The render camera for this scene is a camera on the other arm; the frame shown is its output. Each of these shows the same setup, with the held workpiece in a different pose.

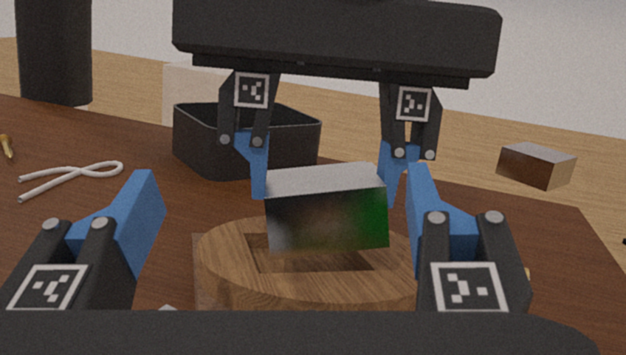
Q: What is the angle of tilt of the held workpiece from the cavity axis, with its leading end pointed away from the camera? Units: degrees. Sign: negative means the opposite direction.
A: +3

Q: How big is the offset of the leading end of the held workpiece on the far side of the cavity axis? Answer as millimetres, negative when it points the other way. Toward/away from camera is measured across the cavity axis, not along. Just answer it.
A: -4.0
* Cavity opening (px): [304, 250]
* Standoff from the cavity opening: 11.8 mm

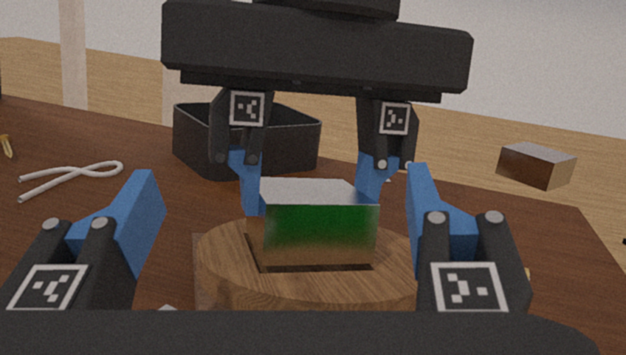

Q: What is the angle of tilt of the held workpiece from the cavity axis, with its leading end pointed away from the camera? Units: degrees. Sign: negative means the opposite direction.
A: 0

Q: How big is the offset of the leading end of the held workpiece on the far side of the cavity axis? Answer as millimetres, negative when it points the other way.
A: 0.0
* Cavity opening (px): [304, 250]
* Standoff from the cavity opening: 3.1 mm
